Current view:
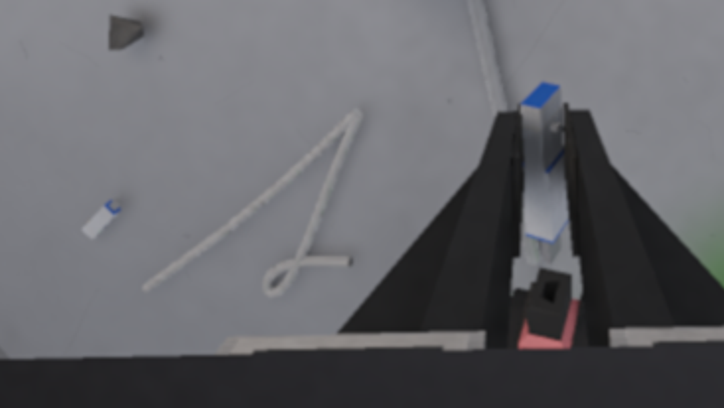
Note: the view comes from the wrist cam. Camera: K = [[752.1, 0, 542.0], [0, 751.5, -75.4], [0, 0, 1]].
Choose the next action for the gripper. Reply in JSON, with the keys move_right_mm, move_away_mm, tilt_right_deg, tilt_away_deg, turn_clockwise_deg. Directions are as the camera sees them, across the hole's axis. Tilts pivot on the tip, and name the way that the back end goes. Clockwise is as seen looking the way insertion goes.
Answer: {"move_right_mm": -0.3, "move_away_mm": 1.6, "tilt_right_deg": 2, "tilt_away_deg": -8, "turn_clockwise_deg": -12}
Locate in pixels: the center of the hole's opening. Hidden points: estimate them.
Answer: (549, 289)
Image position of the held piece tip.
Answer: (550, 255)
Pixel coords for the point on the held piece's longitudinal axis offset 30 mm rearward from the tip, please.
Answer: (542, 117)
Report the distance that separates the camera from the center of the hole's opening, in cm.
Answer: 16.6 cm
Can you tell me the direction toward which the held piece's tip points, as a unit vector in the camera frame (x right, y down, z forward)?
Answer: [0.05, 0.95, 0.30]
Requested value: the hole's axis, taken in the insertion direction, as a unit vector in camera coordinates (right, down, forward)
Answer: [0.02, 0.90, 0.44]
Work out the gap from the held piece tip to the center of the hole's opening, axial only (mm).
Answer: 11.5 mm
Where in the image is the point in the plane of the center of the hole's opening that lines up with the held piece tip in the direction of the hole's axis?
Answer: (551, 296)
